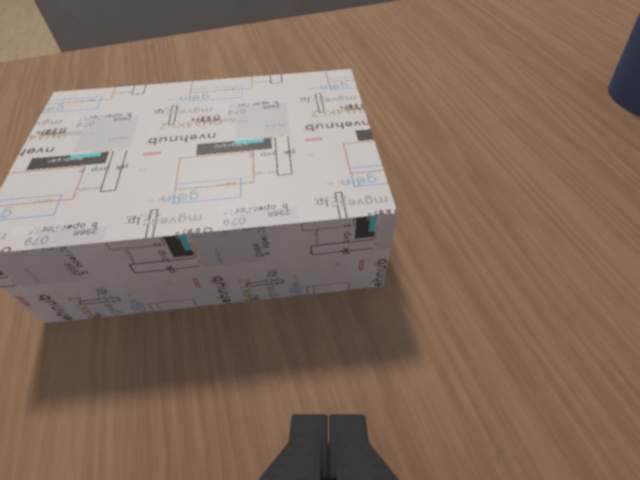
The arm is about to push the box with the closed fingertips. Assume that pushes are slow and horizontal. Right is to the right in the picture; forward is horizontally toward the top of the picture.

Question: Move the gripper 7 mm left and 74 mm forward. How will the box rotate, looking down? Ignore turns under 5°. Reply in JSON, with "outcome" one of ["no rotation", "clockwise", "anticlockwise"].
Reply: {"outcome": "anticlockwise"}
